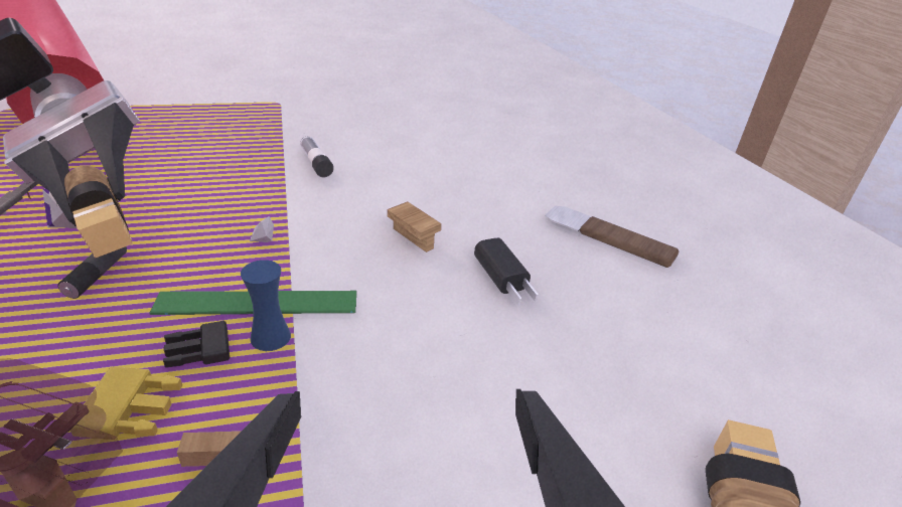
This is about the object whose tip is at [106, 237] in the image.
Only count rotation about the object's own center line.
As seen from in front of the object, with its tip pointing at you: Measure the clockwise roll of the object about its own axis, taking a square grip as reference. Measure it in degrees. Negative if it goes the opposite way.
13.4
